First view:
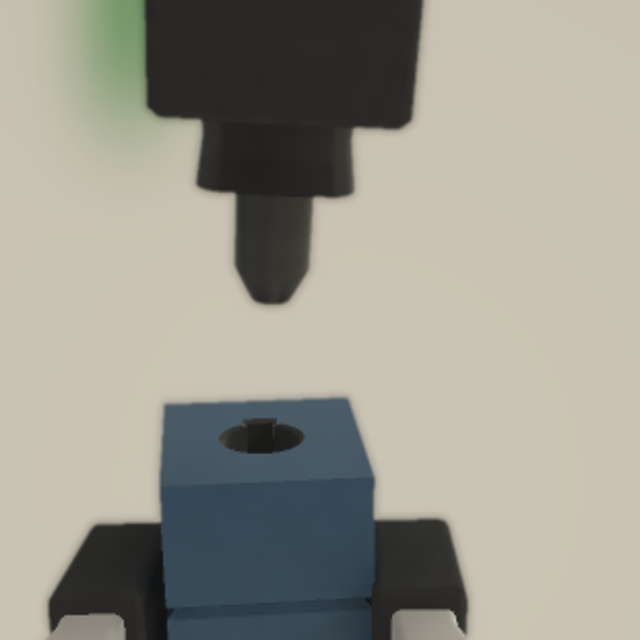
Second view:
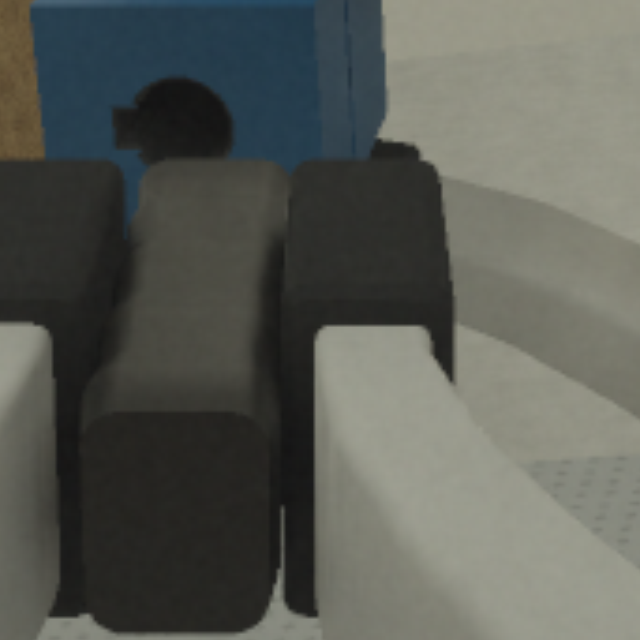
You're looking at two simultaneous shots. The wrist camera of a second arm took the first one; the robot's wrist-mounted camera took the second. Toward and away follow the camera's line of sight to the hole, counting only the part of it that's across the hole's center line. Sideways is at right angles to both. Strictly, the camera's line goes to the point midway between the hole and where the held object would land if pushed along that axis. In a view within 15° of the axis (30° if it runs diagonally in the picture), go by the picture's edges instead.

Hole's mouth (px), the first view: [261, 437]
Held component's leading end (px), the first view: [270, 296]
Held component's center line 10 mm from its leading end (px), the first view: [276, 147]
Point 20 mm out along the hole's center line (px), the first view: [253, 159]
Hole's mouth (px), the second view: [180, 128]
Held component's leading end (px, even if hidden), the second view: [226, 199]
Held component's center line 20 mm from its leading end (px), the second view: [202, 351]
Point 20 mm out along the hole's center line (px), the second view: [86, 272]
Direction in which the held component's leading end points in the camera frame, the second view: [-0.02, -0.29, 0.96]
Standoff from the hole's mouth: 12.0 mm
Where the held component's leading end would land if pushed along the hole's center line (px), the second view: [271, 118]
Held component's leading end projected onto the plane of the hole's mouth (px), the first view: [274, 465]
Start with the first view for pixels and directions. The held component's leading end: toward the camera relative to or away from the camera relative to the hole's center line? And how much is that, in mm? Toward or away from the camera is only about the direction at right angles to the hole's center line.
5.3 mm toward
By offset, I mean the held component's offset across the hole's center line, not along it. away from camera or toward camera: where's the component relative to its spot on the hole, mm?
toward camera, 5.3 mm
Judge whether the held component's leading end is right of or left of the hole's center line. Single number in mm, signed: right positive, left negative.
+0.9
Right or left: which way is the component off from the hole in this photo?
It's off to the right.
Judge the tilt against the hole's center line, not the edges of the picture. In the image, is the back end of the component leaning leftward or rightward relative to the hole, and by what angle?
Rightward, 3°
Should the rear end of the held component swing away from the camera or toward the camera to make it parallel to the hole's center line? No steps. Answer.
Away
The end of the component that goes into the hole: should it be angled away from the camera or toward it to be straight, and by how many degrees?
Toward the camera, 9°
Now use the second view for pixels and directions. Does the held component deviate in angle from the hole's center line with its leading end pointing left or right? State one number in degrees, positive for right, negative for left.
-6
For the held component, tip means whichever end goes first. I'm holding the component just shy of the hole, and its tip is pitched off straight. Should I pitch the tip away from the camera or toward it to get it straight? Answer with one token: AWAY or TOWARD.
TOWARD
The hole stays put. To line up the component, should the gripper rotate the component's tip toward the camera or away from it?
Rotate the tip 8° toward the camera.
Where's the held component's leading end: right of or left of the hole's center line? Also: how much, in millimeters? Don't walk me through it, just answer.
4.1 mm right
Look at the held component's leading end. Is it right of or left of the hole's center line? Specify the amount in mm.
4.1 mm right
